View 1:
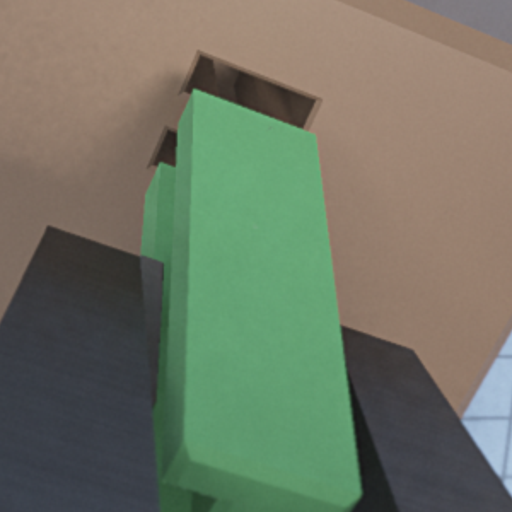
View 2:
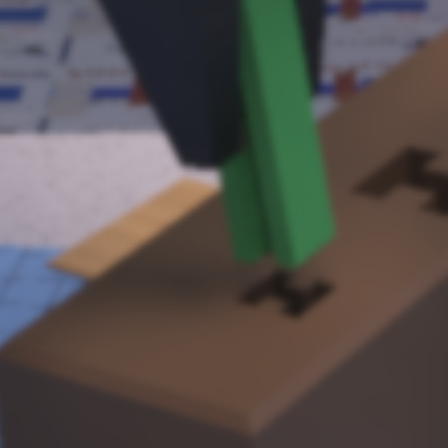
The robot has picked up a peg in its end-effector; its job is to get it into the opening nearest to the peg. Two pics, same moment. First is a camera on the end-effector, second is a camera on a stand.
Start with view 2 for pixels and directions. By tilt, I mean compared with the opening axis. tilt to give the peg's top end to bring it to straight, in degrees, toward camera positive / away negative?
+4°
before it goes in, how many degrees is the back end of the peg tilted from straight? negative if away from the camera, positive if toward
-4°
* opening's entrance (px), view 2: (285, 292)
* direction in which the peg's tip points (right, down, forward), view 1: [-0.01, -0.56, 0.83]
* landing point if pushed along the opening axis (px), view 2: (287, 290)
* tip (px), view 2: (285, 251)
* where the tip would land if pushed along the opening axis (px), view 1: (225, 133)
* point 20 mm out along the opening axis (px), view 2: (279, 163)
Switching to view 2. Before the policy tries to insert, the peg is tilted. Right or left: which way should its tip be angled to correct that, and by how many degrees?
Left, 8 degrees
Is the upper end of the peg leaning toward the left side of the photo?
Yes
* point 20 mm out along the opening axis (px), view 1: (251, 238)
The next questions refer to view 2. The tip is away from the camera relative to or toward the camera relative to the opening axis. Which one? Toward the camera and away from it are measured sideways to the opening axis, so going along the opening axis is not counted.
away
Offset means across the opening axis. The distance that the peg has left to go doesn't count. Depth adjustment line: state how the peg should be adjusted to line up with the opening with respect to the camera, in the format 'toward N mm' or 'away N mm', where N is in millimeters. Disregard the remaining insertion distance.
toward 0.7 mm
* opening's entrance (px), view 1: (234, 134)
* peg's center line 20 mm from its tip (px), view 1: (232, 312)
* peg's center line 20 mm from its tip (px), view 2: (260, 118)
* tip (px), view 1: (229, 160)
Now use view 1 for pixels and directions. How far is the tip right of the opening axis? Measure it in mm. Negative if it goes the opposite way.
-0.7
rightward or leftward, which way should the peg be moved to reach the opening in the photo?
rightward
